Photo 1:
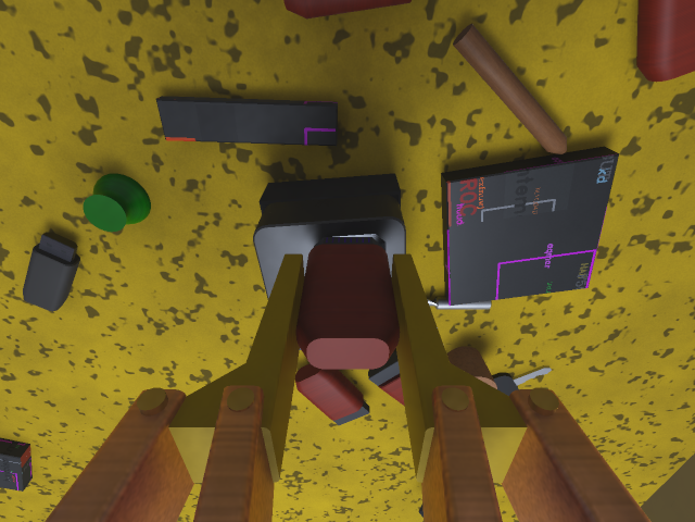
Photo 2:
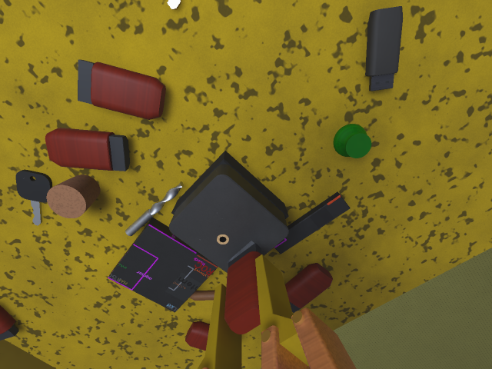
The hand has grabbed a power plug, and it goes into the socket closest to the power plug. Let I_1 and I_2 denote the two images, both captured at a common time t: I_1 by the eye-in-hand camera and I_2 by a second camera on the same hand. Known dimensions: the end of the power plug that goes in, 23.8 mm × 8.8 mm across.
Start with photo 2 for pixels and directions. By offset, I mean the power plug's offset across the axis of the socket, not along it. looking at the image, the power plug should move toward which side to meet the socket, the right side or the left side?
the left side

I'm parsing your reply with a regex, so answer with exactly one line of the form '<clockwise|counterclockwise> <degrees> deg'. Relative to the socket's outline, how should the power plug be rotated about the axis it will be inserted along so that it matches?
counterclockwise 4 deg

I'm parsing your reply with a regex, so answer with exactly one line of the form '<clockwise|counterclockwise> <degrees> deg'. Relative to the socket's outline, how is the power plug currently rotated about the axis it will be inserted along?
clockwise 4 deg

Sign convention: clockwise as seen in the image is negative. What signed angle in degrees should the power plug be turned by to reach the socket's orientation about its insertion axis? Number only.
4
